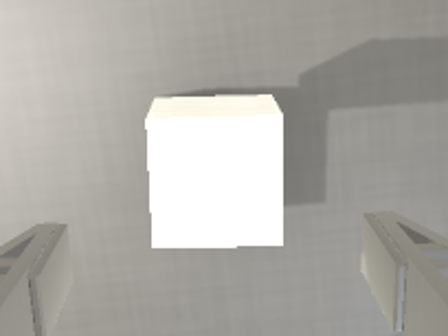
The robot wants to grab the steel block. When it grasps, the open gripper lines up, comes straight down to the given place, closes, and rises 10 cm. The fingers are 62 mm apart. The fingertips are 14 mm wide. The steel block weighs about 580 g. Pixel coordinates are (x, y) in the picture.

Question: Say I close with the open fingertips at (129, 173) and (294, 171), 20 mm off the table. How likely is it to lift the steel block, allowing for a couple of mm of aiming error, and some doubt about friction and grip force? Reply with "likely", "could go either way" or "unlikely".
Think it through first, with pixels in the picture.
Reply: Way in: clear.
The fingers overlap it by 13 mm from their tips.
Width at the pads: 46 mm
Once gripped, the pads press on it head-on.
Weight: about 580 g
Center of mass: (215, 167), 1 mm horizontally from the middle of where it's gripped
The pads can hold that.
Answer: likely
